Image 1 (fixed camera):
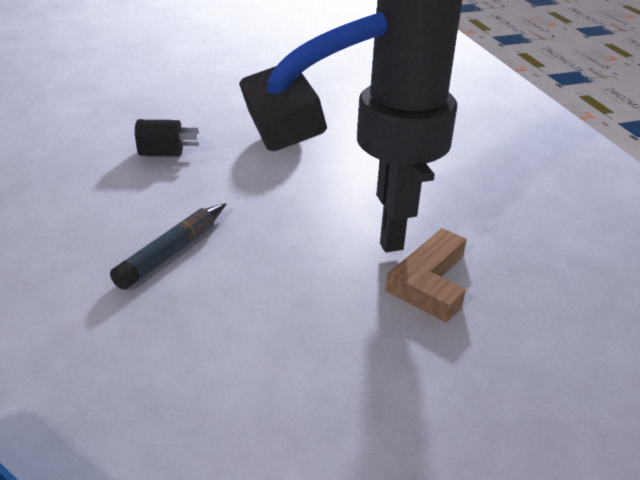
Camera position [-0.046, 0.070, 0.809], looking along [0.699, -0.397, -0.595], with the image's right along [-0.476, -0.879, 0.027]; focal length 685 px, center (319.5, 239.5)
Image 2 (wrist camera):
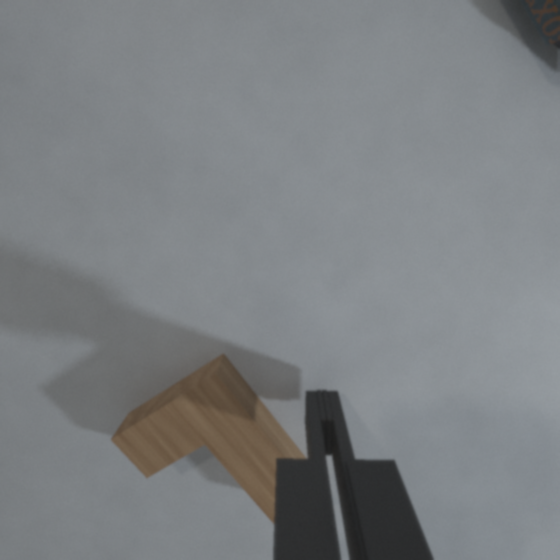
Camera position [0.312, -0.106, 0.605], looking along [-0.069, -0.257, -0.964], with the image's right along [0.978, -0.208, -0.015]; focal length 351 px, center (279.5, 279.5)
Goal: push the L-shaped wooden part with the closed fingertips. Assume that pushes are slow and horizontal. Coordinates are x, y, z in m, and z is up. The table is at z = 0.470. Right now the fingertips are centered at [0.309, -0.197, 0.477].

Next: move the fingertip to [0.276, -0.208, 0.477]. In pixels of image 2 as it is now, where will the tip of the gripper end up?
[250, 440]

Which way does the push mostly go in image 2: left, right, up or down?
left

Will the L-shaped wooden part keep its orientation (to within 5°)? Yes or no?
No
